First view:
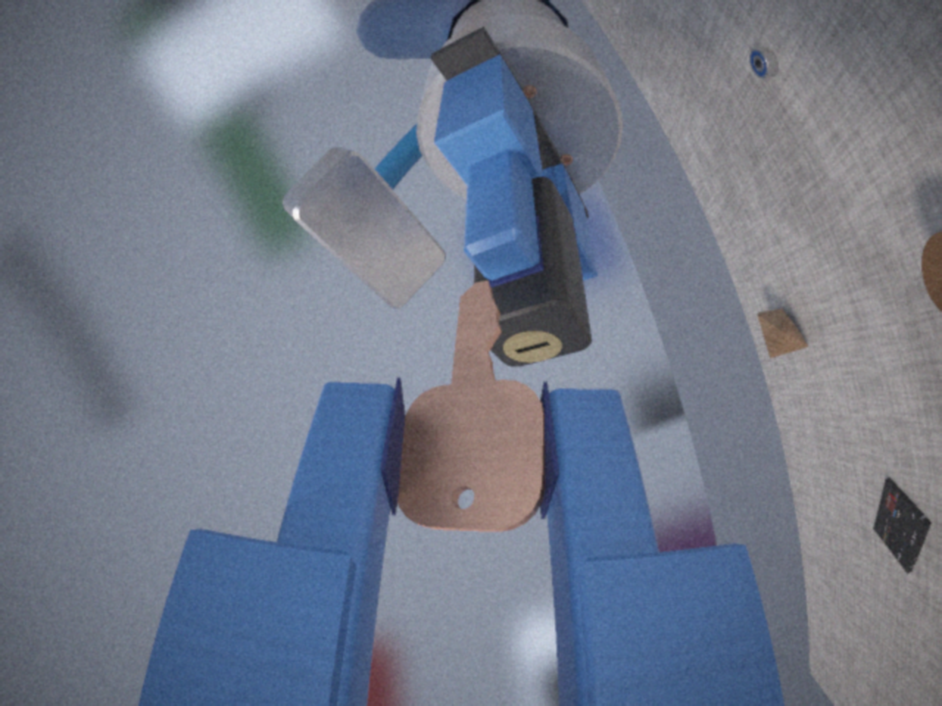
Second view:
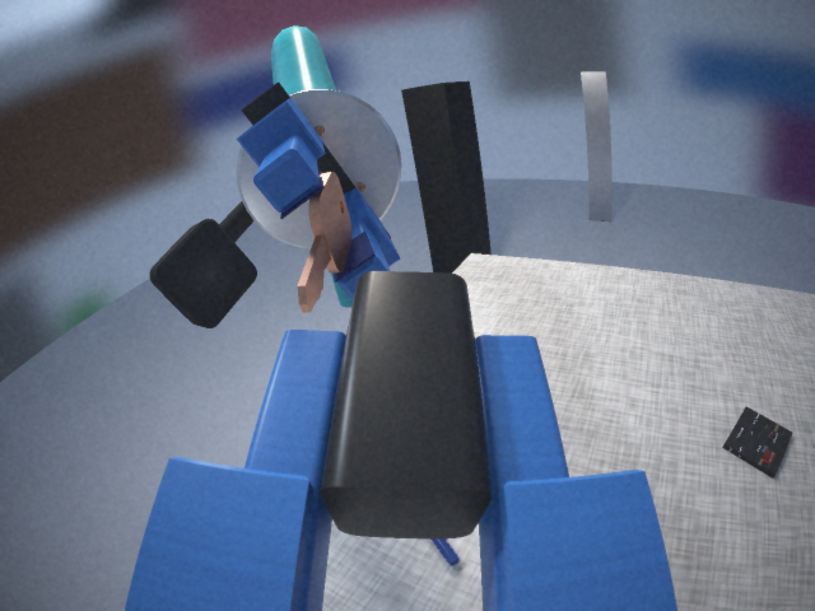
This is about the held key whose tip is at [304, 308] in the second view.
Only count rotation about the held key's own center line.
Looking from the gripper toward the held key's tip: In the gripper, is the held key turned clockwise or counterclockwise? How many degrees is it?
Counterclockwise, 21.1°
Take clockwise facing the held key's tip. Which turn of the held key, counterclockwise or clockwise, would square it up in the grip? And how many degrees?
Counterclockwise, 21.1°
